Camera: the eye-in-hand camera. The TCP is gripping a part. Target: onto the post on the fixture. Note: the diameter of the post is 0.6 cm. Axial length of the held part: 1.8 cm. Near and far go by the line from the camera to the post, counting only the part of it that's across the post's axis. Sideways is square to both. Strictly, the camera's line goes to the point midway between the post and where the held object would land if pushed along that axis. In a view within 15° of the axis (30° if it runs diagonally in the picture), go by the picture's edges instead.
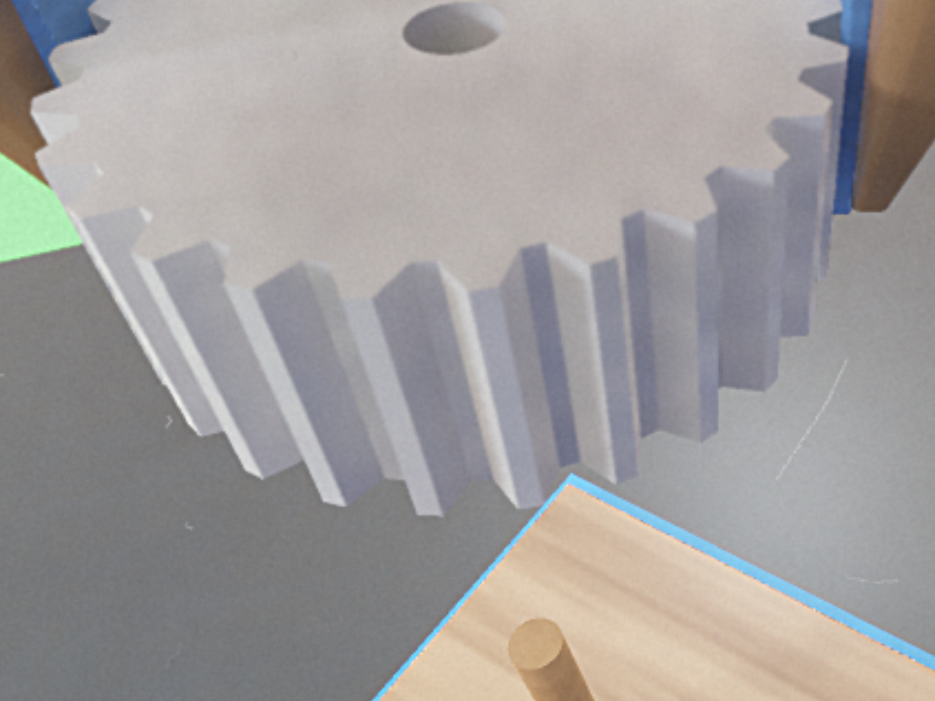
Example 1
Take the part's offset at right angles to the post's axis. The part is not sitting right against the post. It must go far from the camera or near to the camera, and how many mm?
Near to the camera, by 3.7 mm.

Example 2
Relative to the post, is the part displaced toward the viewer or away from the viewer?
Away from the viewer

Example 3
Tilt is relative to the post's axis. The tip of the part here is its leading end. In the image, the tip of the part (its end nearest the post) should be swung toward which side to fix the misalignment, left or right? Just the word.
right

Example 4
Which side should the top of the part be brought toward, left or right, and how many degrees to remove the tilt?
Left, 7°

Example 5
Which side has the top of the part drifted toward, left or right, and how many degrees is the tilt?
Right, 7°

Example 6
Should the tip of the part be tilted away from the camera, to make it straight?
No

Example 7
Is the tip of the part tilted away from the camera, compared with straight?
Yes

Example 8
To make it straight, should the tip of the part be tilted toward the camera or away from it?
The tip should be tilted 3° toward the camera.

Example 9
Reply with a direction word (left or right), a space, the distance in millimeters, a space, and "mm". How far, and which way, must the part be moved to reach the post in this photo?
left 11.3 mm

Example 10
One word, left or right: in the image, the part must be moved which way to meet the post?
left
